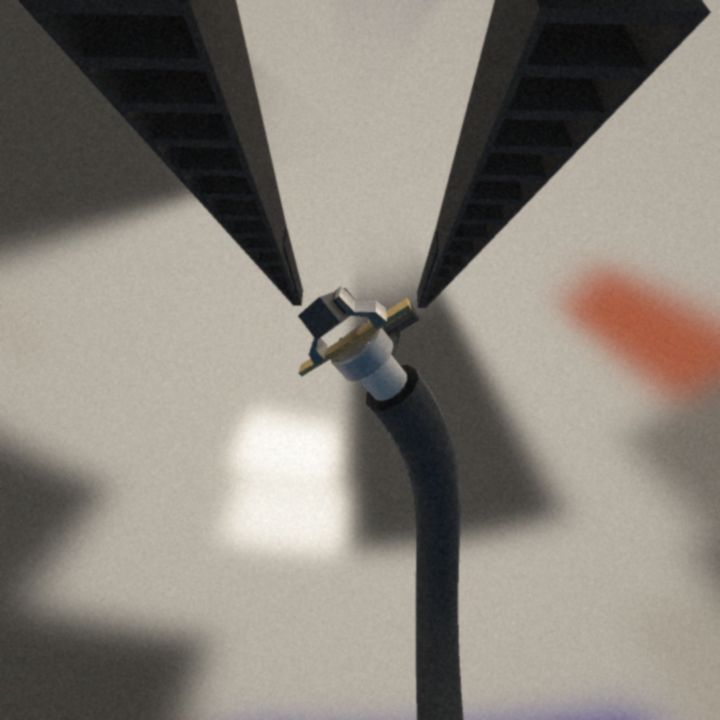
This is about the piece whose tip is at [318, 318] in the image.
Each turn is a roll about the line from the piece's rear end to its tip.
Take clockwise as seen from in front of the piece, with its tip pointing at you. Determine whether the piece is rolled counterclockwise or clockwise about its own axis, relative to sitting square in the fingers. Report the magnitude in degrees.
counterclockwise, 6.0 degrees

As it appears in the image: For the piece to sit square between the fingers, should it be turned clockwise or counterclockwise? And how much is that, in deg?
clockwise, 6.0 degrees
